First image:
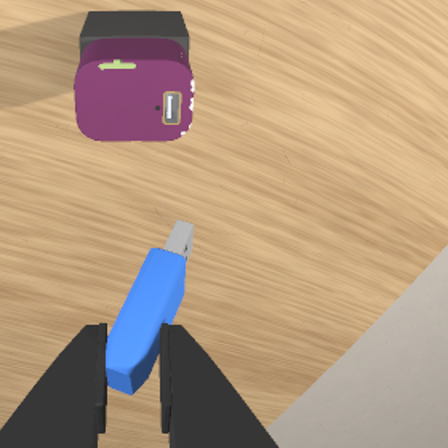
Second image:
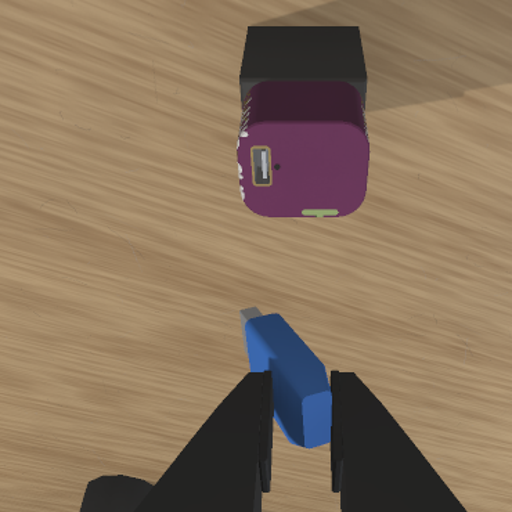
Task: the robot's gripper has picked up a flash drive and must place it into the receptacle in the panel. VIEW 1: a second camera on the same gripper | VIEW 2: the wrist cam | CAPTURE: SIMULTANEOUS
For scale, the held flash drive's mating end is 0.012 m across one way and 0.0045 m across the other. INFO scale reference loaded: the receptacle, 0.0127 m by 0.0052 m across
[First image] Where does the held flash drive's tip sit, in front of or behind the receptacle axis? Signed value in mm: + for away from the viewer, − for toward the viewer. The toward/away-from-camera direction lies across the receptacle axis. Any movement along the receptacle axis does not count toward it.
0
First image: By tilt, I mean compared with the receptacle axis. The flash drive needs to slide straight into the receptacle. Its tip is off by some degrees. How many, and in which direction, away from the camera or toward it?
13 degrees, toward the camera.
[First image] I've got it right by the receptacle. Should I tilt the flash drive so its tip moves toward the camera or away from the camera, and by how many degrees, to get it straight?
Tip away from the camera, 13°
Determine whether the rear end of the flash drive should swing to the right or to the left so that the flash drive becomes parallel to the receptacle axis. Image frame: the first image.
Right
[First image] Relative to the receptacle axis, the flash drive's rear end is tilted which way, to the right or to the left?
Left
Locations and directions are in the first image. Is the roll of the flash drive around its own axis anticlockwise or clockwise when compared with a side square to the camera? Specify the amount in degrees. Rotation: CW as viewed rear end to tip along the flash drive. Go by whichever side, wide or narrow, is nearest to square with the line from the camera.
13 degrees anticlockwise
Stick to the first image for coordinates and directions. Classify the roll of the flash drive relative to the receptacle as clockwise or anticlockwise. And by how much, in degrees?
0 degrees
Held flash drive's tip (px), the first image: (185, 235)
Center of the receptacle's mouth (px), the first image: (171, 108)
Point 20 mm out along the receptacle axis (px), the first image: (175, 130)
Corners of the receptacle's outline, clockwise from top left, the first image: (165, 93), (179, 93), (178, 122), (164, 122)
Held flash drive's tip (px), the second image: (250, 329)
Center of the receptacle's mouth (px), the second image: (261, 166)
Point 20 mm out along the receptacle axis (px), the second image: (258, 198)
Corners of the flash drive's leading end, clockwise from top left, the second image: (238, 309), (256, 305), (260, 348), (244, 352)
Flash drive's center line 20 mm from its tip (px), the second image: (277, 365)
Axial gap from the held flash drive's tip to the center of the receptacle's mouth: 82 mm
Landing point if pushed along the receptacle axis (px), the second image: (264, 165)
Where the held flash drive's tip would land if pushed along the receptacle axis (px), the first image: (169, 109)
